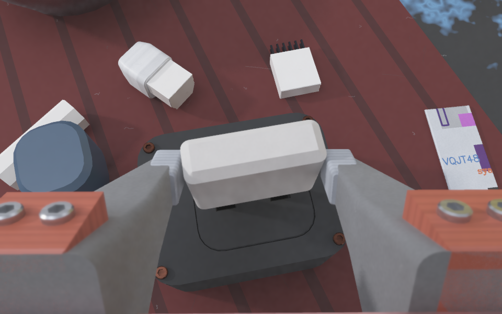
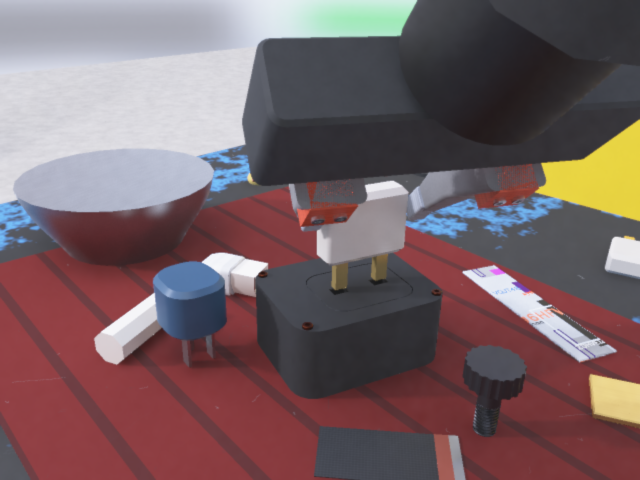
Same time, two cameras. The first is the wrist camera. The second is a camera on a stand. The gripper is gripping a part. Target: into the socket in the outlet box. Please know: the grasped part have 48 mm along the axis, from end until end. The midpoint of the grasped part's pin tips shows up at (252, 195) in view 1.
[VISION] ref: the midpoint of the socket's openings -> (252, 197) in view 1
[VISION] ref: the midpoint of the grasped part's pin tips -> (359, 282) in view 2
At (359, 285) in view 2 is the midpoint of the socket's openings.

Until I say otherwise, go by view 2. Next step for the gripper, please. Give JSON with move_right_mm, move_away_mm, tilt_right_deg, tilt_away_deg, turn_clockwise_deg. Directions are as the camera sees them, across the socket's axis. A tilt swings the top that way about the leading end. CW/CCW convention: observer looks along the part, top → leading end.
{"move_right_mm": 0.0, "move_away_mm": -0.5, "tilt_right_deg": 0, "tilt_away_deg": 0, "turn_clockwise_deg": 0}
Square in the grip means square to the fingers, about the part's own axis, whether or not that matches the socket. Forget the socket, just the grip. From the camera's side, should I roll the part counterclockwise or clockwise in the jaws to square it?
clockwise
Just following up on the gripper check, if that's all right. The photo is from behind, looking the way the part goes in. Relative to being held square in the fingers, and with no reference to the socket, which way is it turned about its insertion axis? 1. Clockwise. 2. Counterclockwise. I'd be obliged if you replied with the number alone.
2
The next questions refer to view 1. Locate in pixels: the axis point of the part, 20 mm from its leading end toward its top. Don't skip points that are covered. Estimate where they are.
(253, 179)
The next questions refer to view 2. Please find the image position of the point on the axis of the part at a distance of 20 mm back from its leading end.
(361, 245)
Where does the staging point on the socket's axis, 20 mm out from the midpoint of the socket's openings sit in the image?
(361, 248)
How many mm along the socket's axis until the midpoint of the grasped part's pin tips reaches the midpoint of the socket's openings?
1 mm
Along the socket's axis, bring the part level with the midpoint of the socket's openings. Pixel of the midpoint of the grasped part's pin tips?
(359, 285)
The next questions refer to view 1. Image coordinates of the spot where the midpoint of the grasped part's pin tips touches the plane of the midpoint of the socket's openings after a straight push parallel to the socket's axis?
(252, 196)
